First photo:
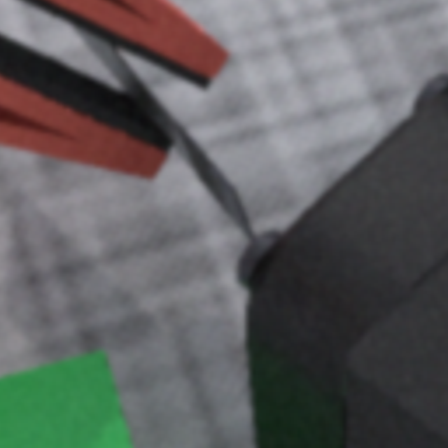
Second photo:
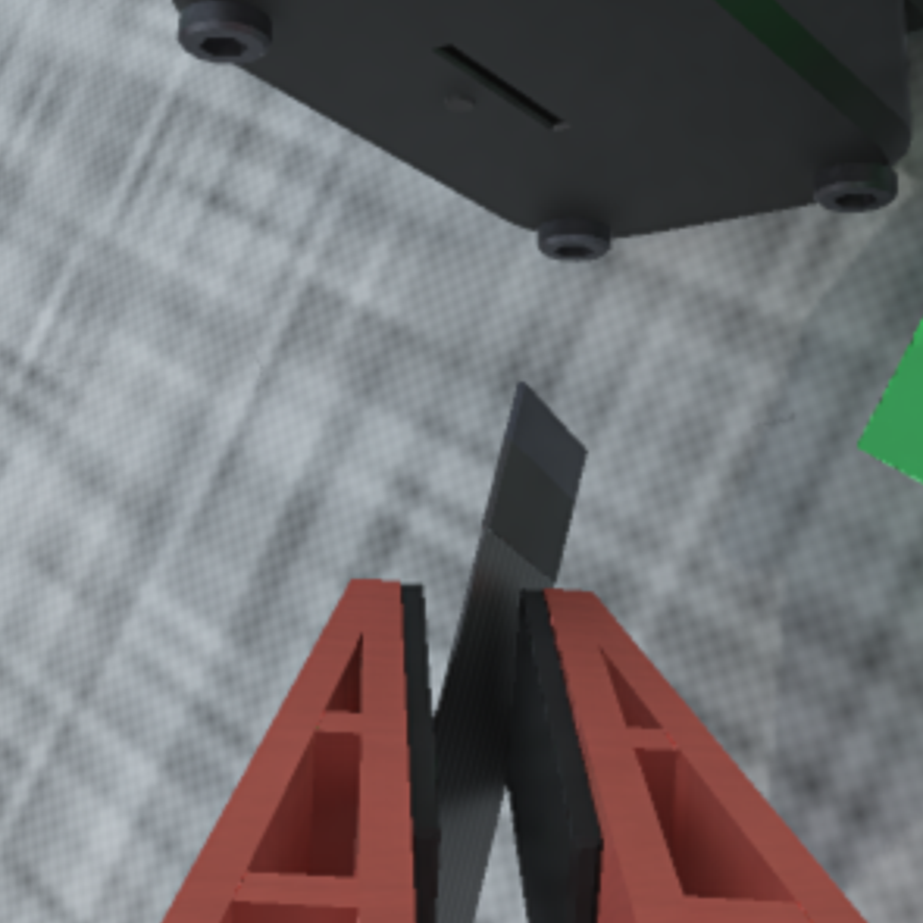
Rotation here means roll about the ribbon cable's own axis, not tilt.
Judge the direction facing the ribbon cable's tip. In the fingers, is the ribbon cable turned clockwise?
Yes
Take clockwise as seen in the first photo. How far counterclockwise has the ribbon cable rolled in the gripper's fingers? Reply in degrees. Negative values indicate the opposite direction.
-24.4
